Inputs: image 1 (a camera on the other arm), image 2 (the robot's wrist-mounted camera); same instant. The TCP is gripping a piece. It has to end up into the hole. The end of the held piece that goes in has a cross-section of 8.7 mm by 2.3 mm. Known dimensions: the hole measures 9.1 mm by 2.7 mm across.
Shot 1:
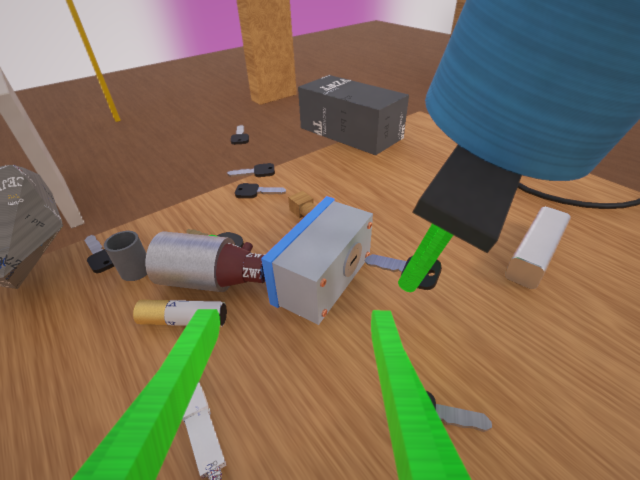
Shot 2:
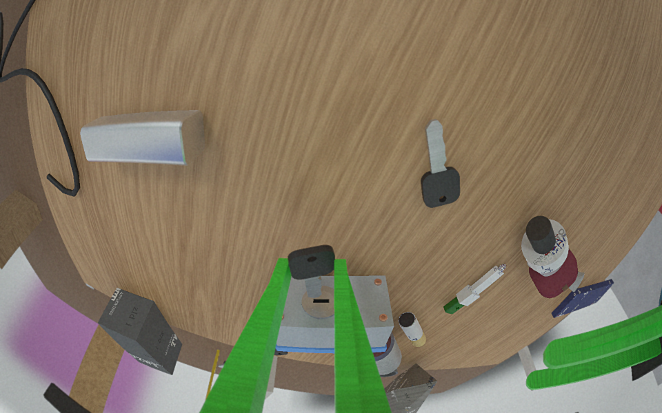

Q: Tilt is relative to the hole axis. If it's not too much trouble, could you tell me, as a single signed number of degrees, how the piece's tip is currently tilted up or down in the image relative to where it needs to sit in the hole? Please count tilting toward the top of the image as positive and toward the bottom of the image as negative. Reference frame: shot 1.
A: -8°
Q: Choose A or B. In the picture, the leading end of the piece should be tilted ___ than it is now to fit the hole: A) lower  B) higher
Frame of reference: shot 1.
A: B
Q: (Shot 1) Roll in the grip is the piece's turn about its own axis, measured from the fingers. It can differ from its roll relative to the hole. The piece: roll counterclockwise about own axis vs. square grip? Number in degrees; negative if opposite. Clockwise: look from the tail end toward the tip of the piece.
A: 15
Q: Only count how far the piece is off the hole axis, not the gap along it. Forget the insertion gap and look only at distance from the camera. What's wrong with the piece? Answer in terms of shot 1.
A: Too far from the camera.
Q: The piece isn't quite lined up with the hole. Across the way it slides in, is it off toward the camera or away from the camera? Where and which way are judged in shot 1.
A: away
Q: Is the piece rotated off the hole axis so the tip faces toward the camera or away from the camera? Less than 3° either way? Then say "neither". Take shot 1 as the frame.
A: away
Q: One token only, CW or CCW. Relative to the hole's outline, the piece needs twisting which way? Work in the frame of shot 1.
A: CW
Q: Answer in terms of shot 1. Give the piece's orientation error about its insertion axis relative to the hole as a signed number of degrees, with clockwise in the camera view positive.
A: -15°
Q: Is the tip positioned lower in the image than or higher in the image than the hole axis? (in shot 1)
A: higher
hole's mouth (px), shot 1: (353, 260)
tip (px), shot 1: (365, 259)
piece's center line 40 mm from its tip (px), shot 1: (431, 274)
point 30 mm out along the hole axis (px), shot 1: (399, 277)
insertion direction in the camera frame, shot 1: [-0.86, -0.32, 0.40]
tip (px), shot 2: (315, 295)
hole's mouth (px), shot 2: (321, 301)
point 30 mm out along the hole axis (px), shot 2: (319, 266)
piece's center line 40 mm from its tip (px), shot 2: (311, 256)
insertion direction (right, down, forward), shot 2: [-0.01, 0.80, 0.60]
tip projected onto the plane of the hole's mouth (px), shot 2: (316, 302)
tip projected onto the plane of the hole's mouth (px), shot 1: (355, 256)
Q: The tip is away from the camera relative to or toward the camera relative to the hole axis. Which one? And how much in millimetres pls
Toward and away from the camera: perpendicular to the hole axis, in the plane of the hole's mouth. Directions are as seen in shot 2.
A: toward, 1 mm
